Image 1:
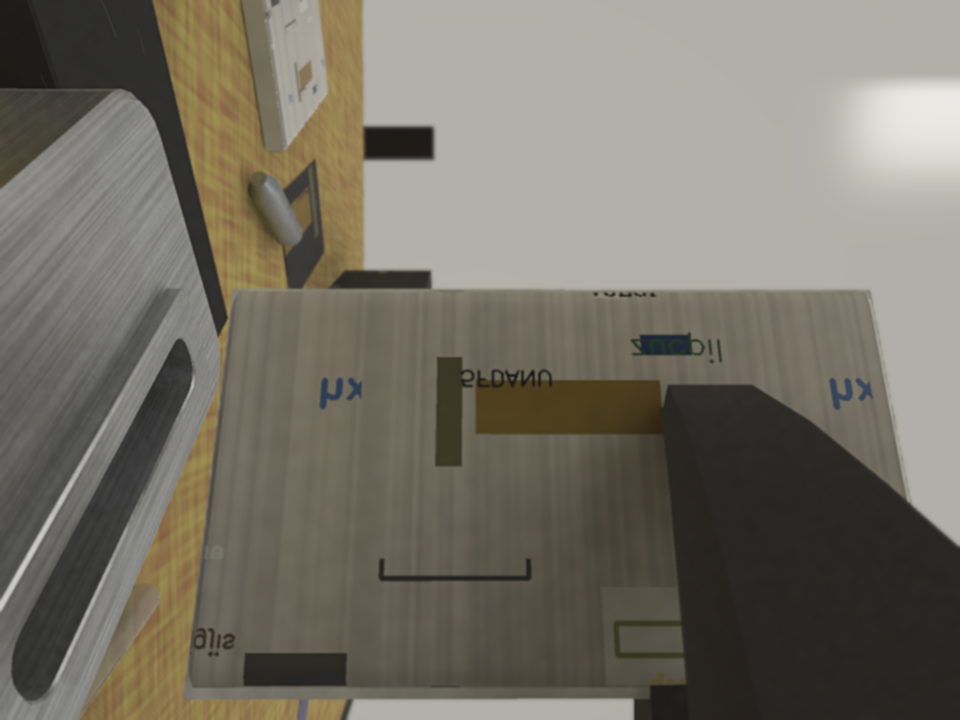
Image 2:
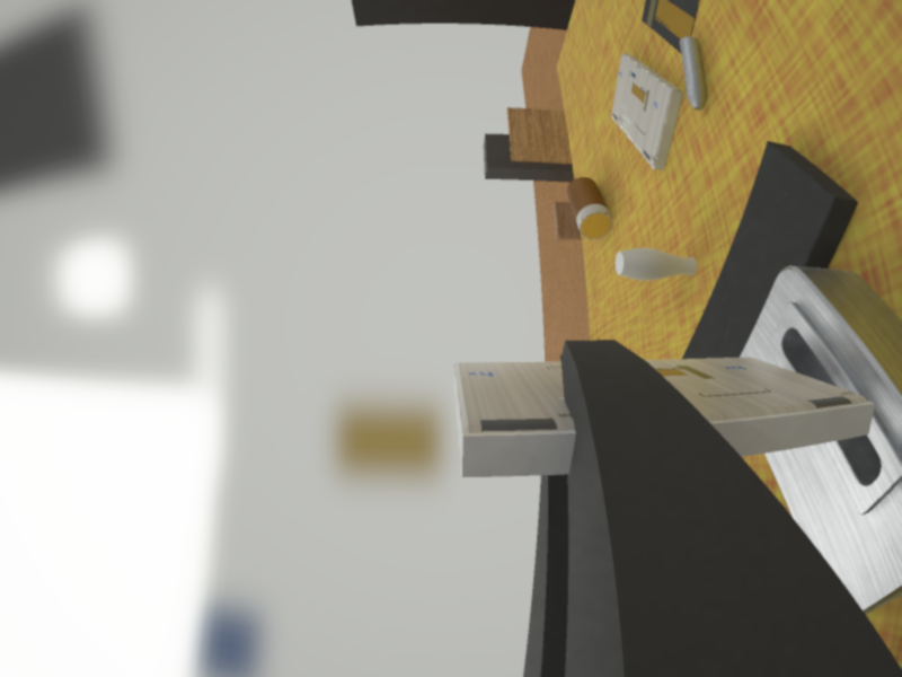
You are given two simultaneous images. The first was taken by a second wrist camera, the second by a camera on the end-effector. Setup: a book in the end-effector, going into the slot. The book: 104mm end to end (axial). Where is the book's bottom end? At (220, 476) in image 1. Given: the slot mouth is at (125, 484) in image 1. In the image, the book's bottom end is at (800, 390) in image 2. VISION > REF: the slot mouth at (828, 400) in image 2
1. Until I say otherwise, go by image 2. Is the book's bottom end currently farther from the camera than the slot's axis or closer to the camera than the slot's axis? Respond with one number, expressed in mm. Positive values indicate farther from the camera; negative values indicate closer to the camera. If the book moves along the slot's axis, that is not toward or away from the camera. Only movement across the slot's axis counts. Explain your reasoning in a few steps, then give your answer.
Image 2: tip at (800, 390), slot at (828, 400)
Image 1: tip at (220, 476), slot at (125, 484)
Let g be the gap along the axis, d the offset away from image 2's camera, and s the offset downward in image 2
s ≈ -4.0 mm
In image 2 it looks 8.9 mm out along the axis: 0.69 g + 0.73 d + 0.01 s = 8.9
In image 1 it looks 12.9 mm out along the axis: 0.9 g - 0.07 d - 0.43 s = 12.9
Solving: g = 12.5 mm, d = 0.5 mm
So: 0.5
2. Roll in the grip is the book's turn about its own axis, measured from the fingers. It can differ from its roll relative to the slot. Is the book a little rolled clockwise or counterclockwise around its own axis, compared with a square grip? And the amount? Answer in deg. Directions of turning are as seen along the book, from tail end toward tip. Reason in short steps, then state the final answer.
Across its tip, its midline runs from (798, 403) to (802, 377)
Square in the fingers, that would run from (794, 399) to (806, 380)
So it's rolled about 32° counterclockwise
So: Counterclockwise, 32°
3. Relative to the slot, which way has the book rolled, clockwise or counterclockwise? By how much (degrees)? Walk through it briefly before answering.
Across its tip, its midline runs from (798, 403) to (802, 377)
Matched to the slot, that would run from (794, 399) to (806, 380)
So it's rolled about 32° counterclockwise
So: Counterclockwise, 32°
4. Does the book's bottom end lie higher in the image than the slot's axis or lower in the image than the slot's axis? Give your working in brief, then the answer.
Tip at (800, 390), slot at (828, 400)
Gap along the axis ≈ 12.5 mm
Pushed straight in, it lands at (826, 387)
Its miss has a component of 12.7 px up in the image
Scale that way ≈ 3.19 px/mm
Offset = 12.7 / 3.19 = 4.0 mm
So: Higher
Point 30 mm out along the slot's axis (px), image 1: (328, 484)
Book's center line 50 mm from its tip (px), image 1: (544, 476)
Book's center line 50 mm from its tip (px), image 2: (663, 400)
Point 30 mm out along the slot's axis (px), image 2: (760, 407)
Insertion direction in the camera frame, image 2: [1.00, 0.00, 0.00]
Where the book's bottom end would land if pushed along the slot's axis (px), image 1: (138, 476)
